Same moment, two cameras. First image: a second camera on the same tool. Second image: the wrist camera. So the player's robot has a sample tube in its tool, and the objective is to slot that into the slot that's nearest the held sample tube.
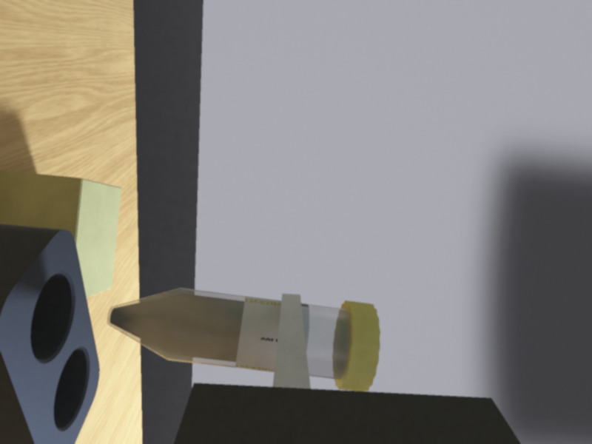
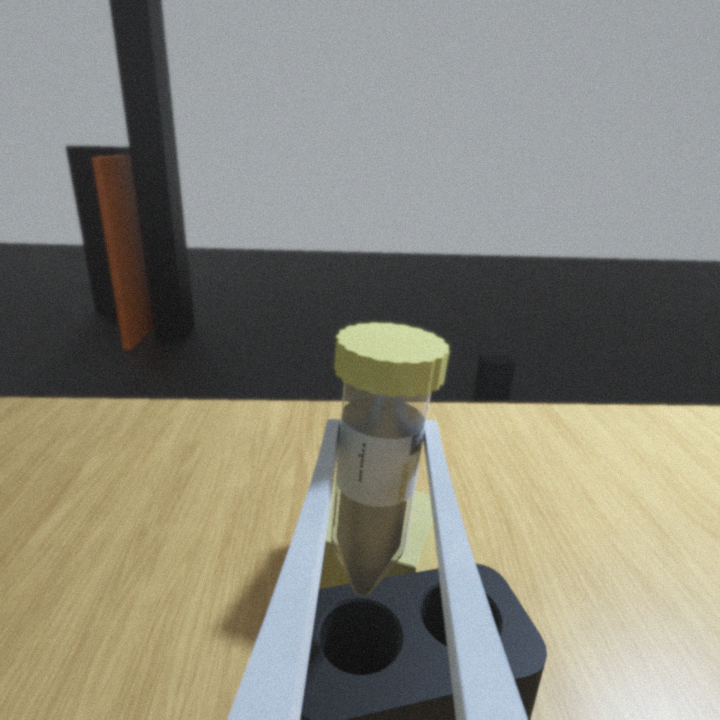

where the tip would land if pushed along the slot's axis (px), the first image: [60, 311]
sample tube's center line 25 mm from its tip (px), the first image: [186, 324]
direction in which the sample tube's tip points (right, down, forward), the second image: [-0.09, 0.92, 0.37]
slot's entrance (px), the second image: [360, 633]
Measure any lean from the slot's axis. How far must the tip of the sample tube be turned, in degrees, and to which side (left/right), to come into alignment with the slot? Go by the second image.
3 degrees, right
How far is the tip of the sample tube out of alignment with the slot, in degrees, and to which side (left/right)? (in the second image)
3 degrees, left
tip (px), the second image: [362, 589]
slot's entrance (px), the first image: [55, 316]
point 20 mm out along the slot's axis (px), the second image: [362, 589]
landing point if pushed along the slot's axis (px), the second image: [360, 624]
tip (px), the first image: [110, 315]
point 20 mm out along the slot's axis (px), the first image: [118, 321]
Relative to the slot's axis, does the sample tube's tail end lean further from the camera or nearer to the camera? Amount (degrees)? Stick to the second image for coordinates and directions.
further, 1 degree
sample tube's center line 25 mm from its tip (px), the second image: [369, 529]
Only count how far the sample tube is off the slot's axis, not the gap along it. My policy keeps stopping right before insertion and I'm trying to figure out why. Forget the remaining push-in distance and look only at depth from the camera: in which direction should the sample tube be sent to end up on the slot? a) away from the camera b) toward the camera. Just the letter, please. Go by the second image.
b
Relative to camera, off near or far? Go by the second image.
Far
